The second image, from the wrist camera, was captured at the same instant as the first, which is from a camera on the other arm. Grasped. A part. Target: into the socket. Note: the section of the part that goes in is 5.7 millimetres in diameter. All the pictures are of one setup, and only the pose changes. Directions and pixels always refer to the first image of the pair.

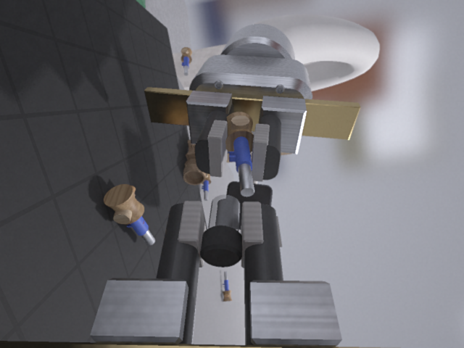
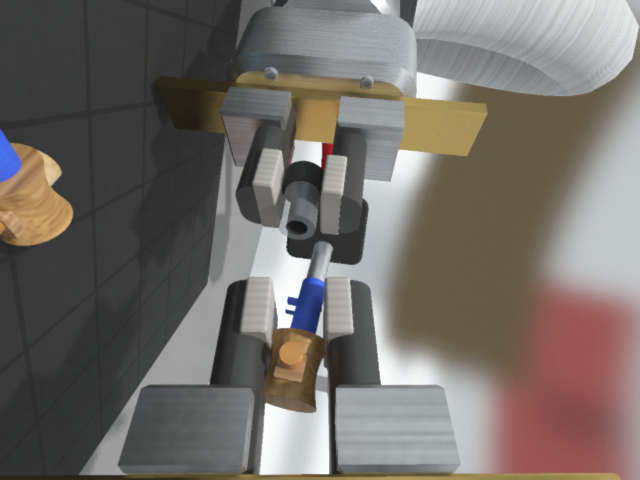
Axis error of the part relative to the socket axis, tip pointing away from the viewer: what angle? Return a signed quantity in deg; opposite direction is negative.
2
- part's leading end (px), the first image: (247, 192)

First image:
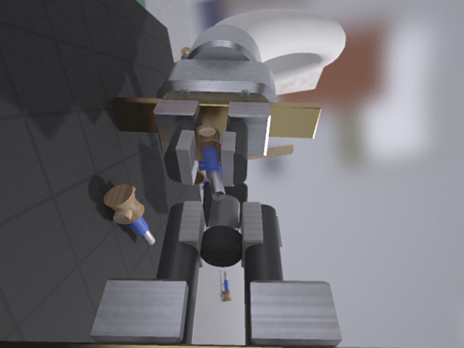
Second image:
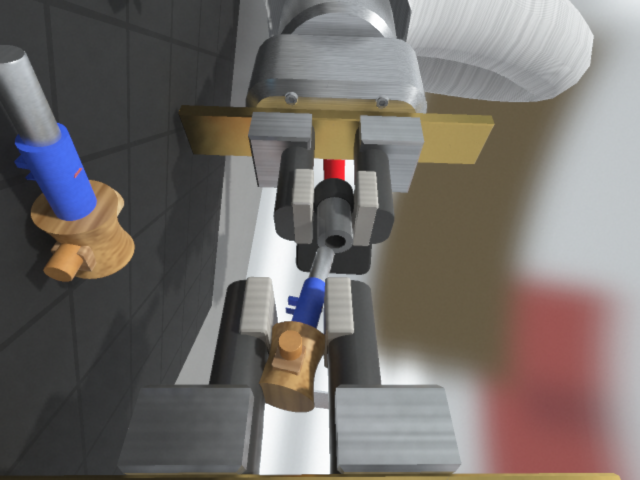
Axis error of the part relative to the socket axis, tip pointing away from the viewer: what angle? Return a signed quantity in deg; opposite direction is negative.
-4
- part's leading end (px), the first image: (218, 196)

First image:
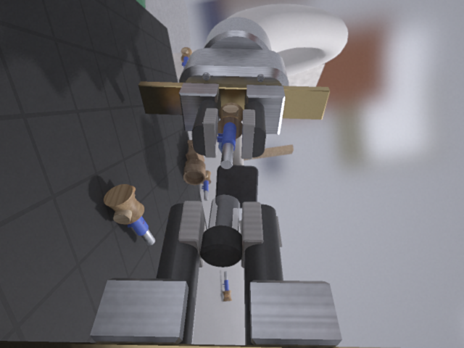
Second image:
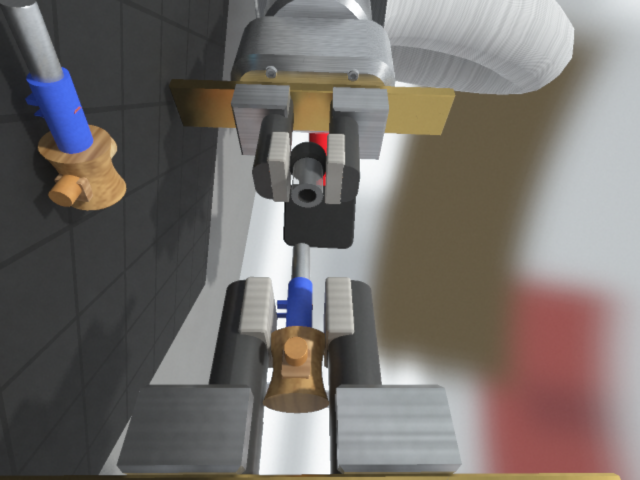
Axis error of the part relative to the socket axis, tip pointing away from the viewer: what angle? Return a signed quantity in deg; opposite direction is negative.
0
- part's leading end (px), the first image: (226, 164)

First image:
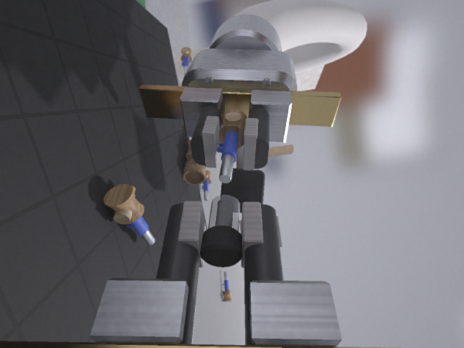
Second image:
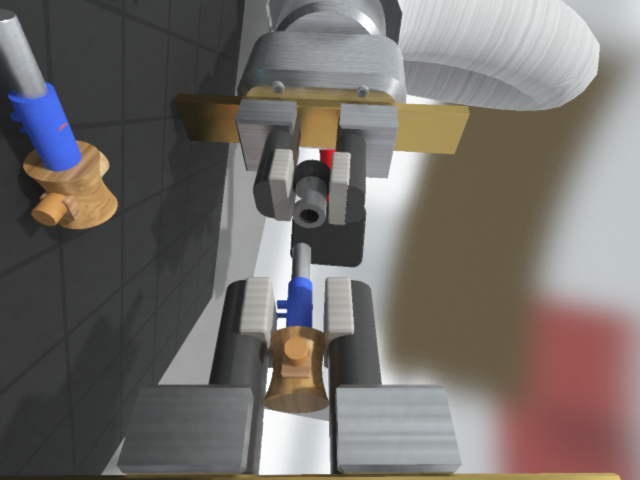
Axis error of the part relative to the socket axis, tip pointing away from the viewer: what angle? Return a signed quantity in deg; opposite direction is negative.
2
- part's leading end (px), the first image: (224, 179)

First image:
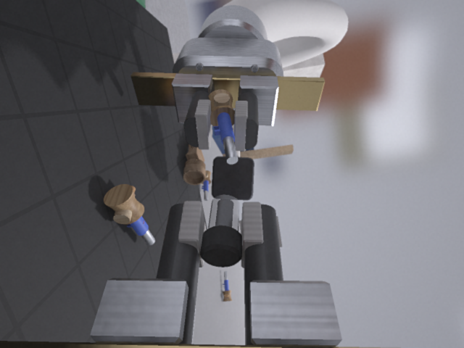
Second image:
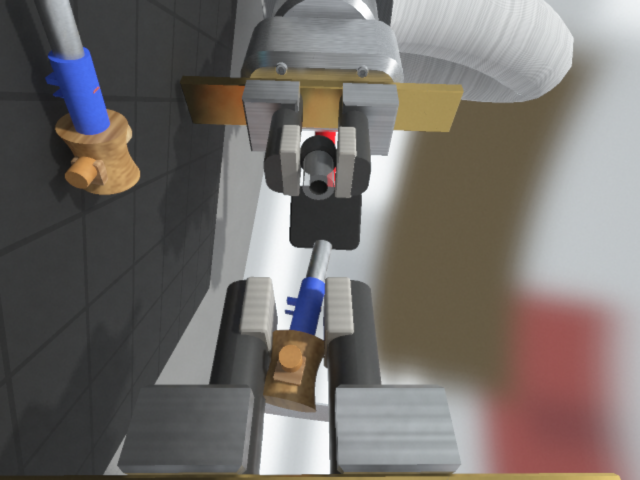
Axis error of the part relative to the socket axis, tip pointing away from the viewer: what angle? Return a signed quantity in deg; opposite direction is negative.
9
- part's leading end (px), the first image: (232, 160)

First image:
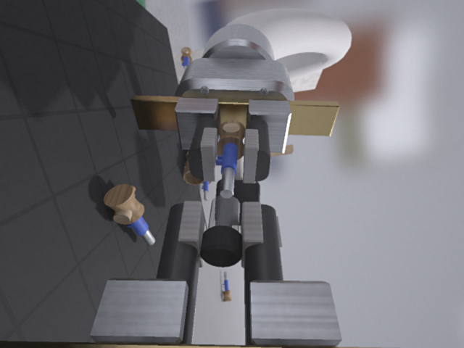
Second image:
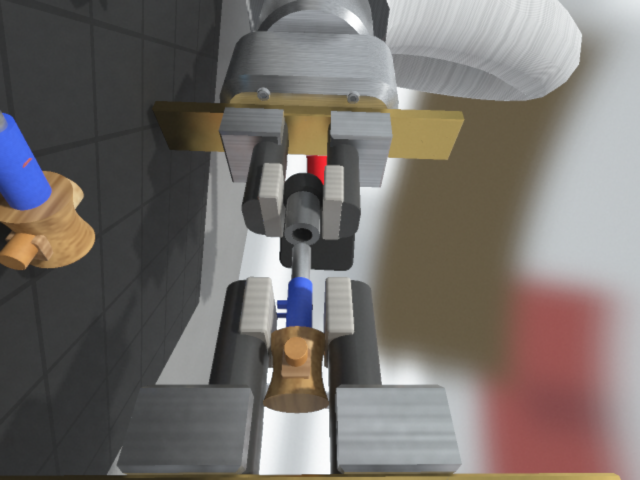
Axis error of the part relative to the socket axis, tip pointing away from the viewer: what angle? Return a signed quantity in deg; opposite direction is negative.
0
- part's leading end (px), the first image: (226, 194)
